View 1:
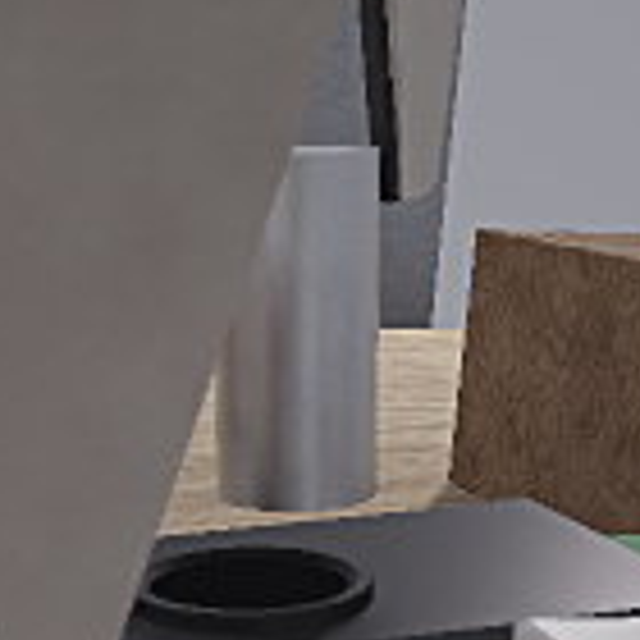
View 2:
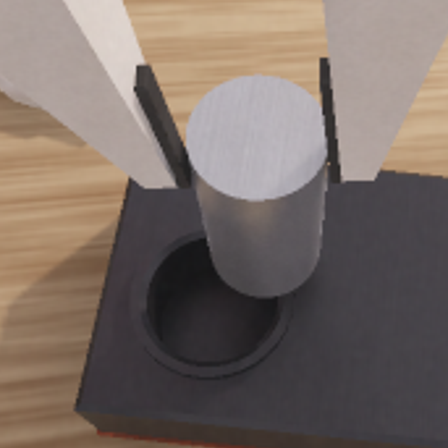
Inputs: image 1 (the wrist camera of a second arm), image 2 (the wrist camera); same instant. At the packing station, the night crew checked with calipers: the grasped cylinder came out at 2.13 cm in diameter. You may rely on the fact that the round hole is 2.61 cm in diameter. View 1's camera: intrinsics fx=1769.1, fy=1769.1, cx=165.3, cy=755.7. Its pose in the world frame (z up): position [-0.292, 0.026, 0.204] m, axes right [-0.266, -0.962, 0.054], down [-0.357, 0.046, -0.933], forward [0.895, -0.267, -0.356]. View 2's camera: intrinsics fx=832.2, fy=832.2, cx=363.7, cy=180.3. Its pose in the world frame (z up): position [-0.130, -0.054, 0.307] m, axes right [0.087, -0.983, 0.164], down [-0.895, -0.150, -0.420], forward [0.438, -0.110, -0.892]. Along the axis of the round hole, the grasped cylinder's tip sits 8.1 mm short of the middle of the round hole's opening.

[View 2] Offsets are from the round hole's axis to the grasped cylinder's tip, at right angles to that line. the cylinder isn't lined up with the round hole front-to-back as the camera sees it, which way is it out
back, away from the camera
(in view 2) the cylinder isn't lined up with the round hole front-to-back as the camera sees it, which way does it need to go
forward, toward the camera
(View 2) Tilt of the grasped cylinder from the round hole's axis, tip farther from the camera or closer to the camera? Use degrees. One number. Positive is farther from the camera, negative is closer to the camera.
-1
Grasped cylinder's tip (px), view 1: [296, 493]
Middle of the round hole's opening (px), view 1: [248, 576]
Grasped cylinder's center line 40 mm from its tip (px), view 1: [294, 179]
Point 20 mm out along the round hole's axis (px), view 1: [246, 422]
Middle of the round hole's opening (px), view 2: [212, 295]
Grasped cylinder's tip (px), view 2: [265, 245]
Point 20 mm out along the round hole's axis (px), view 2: [202, 260]
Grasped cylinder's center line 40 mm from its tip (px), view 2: [259, 146]
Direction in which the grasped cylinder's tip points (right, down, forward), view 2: [-0.08, 0.44, 0.89]
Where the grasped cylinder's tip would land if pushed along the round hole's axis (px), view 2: [266, 259]
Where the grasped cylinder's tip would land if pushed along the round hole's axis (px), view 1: [296, 551]
